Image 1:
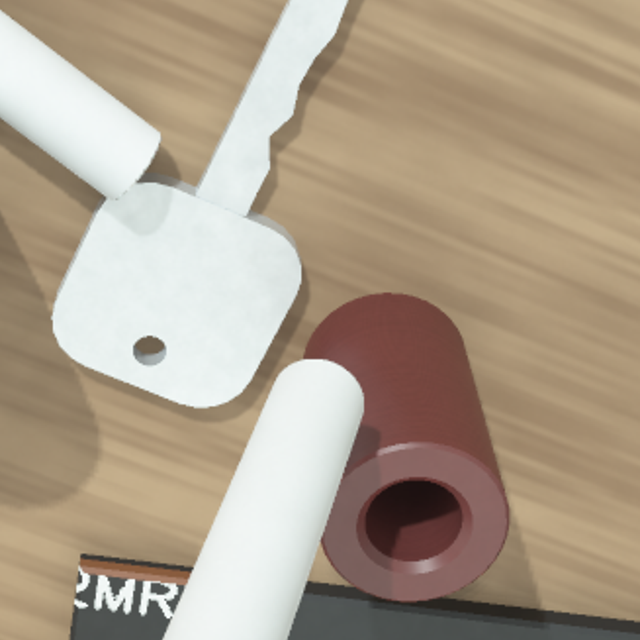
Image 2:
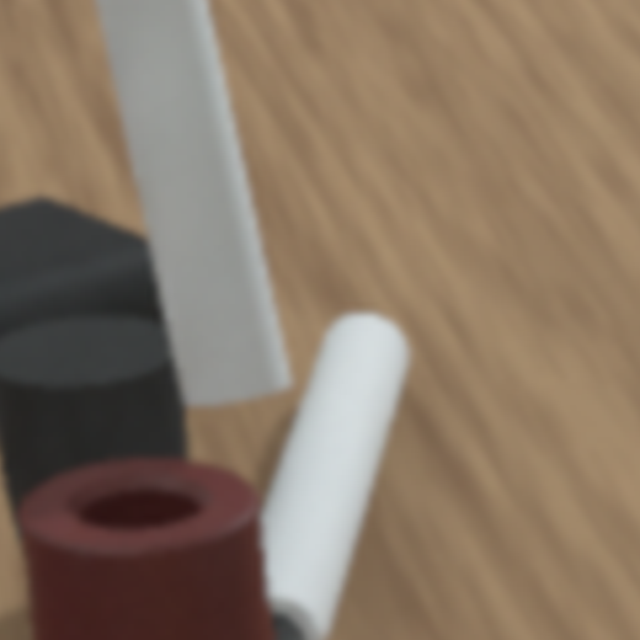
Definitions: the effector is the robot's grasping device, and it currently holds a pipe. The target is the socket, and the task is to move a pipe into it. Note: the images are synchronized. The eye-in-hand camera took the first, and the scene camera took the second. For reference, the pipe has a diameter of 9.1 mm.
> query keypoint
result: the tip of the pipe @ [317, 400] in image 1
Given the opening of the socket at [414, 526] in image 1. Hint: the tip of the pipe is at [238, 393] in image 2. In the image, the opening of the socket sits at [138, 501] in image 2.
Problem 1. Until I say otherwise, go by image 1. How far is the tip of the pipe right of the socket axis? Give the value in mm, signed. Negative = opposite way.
-8
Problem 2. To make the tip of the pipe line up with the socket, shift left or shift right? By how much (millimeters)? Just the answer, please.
Right, 8 mm
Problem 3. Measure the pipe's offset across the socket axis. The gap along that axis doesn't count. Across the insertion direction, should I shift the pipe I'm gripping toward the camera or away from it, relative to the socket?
I should shift it away from the camera.
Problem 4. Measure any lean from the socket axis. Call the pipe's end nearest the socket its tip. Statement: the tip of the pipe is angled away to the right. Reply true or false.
true
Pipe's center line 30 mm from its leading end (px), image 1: [250, 574]
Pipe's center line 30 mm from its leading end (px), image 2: [161, 46]
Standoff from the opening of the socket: 2 mm
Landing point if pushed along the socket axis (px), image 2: [240, 418]
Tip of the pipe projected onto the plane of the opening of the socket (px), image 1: [316, 389]
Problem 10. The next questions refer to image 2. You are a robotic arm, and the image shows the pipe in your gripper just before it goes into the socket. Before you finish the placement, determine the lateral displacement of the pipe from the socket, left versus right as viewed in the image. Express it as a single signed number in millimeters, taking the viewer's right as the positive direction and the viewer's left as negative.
+9 mm
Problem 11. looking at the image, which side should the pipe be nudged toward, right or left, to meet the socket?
left
